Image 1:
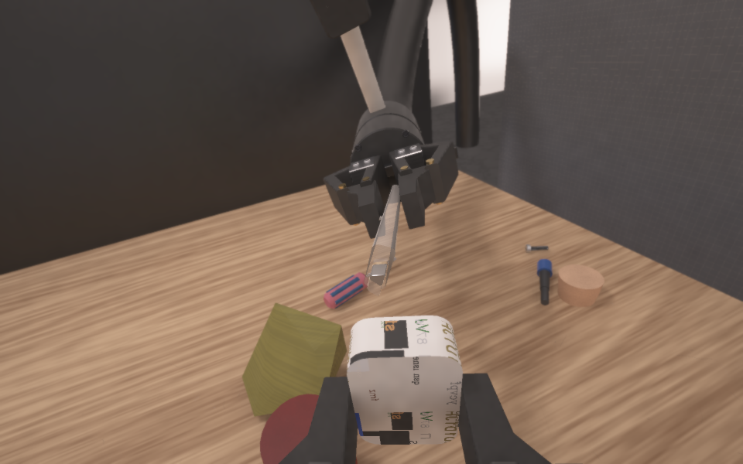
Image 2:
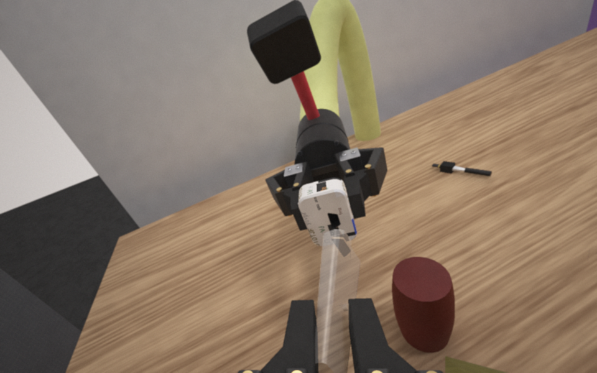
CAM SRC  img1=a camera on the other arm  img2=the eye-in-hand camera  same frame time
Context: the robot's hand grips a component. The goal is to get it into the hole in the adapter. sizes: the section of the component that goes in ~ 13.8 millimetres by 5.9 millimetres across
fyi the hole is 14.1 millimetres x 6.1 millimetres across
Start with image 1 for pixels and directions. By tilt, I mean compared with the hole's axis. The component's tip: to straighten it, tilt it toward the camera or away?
Toward, by 6°.
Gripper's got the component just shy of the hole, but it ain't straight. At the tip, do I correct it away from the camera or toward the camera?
Toward
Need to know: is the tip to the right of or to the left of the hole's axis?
Left
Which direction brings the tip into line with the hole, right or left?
Right
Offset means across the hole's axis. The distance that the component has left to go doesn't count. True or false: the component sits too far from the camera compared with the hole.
False
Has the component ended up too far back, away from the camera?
No
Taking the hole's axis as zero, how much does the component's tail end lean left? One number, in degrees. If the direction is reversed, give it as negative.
-8
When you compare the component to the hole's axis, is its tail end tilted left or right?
Right
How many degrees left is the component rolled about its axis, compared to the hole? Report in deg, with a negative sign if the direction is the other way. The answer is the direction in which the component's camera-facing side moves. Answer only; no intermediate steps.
-16
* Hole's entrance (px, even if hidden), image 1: (391, 362)
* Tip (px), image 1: (375, 284)
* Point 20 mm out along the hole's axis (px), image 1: (390, 320)
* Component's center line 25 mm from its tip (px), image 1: (383, 246)
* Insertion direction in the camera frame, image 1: [-0.04, 0.52, -0.85]
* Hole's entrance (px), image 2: (334, 220)
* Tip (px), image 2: (343, 237)
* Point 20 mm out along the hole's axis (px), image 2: (337, 241)
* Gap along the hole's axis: 29.3 mm
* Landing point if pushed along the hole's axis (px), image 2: (338, 206)
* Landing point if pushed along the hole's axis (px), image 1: (373, 342)
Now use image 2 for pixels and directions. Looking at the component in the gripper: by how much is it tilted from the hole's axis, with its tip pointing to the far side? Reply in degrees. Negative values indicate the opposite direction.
4
